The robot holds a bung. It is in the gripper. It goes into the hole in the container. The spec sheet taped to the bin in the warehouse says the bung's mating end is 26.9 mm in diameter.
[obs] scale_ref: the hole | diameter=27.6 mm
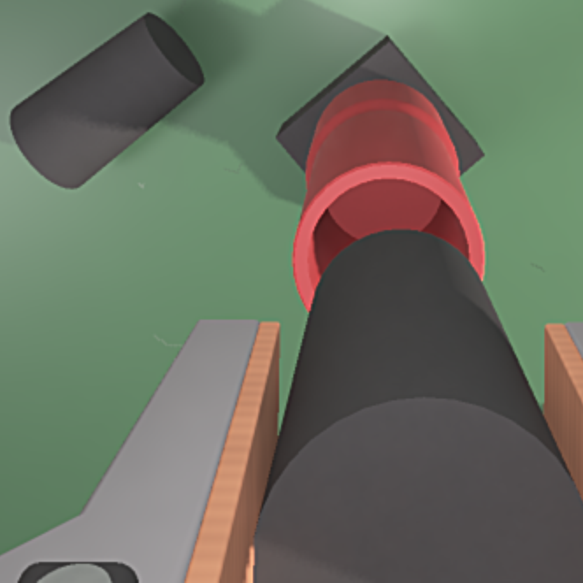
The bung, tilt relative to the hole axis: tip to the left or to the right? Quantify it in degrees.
0 deg
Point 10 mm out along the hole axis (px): (390, 284)

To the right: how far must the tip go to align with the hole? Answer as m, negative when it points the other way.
-0.001

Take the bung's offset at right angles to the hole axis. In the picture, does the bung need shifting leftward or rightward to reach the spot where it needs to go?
It needs shifting leftward.
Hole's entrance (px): (388, 259)
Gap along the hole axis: 0.023 m
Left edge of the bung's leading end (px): (310, 327)

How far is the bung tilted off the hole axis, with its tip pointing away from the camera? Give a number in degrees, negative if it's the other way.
0
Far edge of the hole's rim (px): (395, 340)
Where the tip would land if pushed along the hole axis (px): (394, 254)
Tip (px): (400, 319)

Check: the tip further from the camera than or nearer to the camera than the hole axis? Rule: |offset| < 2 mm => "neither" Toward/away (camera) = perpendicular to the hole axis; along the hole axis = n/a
neither

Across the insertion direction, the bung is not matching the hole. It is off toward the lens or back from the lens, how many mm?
Toward the lens, 1 mm.
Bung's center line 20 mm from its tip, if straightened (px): (408, 403)
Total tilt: 0 deg
